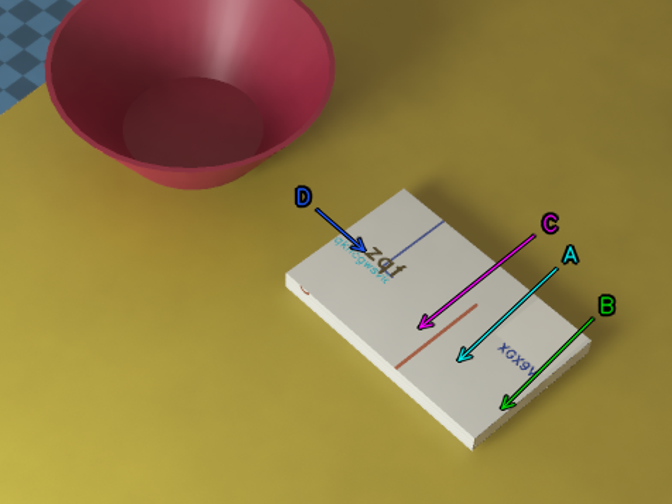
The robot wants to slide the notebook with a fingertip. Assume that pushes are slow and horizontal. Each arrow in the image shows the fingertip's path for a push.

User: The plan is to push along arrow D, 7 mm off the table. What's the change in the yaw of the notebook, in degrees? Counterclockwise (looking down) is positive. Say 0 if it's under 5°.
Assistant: 0
